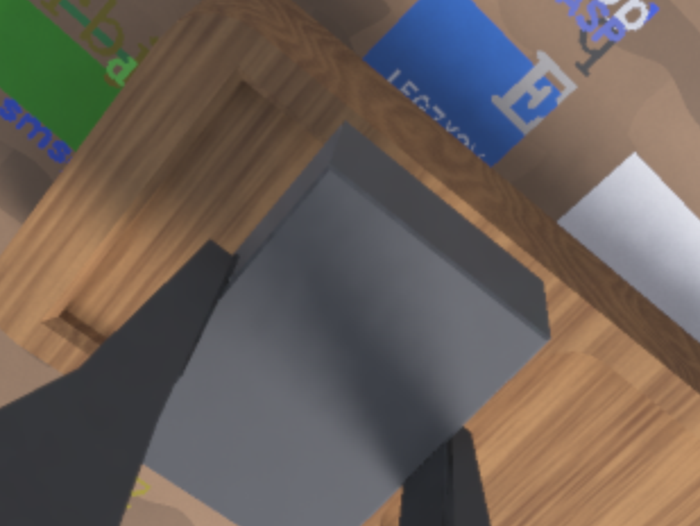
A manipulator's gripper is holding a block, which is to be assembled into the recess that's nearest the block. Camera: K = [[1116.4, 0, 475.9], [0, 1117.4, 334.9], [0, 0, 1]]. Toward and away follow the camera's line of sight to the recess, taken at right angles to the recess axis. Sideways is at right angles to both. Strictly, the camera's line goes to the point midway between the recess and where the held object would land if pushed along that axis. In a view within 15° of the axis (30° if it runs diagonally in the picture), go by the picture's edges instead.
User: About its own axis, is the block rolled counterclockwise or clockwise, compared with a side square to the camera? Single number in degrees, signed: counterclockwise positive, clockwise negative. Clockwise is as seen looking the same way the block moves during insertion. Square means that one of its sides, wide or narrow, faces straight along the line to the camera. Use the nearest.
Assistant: -25.6
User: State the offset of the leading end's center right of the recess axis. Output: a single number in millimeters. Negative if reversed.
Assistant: +18.6
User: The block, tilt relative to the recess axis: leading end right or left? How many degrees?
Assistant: 0.3 degrees left
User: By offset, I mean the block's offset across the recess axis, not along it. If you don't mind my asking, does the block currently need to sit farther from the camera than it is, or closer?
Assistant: farther
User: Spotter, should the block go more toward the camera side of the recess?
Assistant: No
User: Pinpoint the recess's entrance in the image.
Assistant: [240, 279]
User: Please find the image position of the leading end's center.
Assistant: [335, 325]
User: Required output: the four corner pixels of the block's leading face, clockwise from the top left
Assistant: [345, 124], [538, 280], [326, 496], [140, 369]
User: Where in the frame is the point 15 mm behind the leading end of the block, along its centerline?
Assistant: [324, 368]
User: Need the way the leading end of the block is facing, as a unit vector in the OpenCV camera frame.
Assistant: [0.00, -0.46, 0.89]
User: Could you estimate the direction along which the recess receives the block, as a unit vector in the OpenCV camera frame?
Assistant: [0.00, -0.45, 0.89]
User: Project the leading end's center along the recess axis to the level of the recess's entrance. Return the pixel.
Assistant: [347, 277]
